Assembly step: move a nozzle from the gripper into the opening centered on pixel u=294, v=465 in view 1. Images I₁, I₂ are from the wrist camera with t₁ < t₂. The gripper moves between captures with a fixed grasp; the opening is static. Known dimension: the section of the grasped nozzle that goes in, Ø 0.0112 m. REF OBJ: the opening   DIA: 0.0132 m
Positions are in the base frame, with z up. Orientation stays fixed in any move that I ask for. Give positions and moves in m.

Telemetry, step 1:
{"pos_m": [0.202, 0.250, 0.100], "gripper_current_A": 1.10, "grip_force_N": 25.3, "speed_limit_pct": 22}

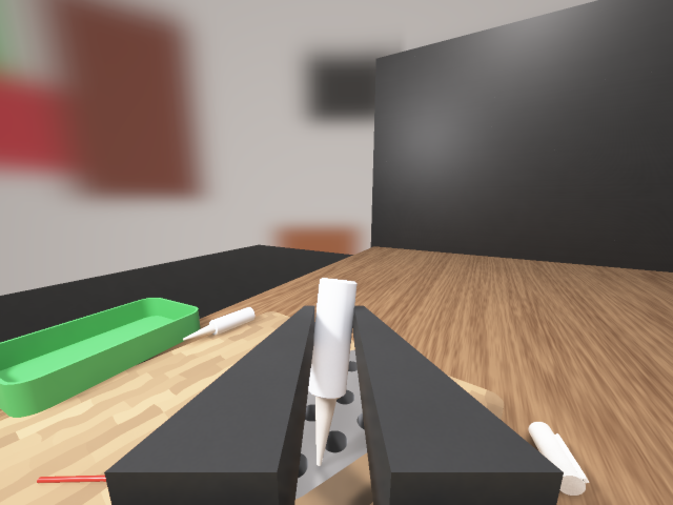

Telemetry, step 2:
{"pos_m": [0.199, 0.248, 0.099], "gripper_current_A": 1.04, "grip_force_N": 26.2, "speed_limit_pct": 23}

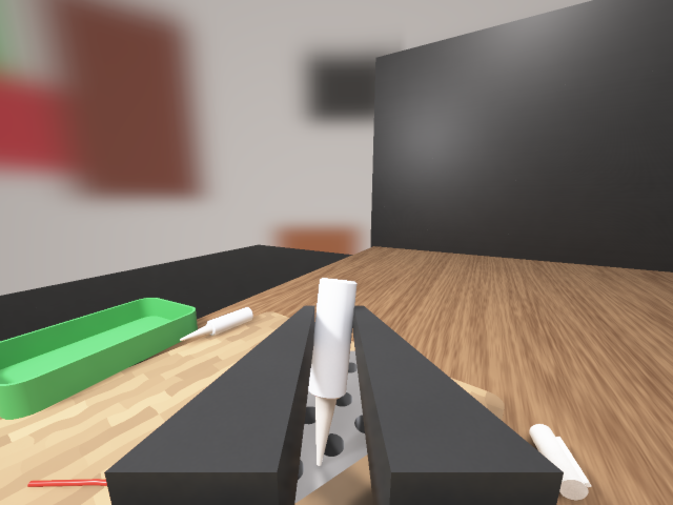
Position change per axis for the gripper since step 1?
[-0.003, -0.002, -0.001]

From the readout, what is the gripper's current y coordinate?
0.248

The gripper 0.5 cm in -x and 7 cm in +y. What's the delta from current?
[-0.005, 0.070, 0.000]
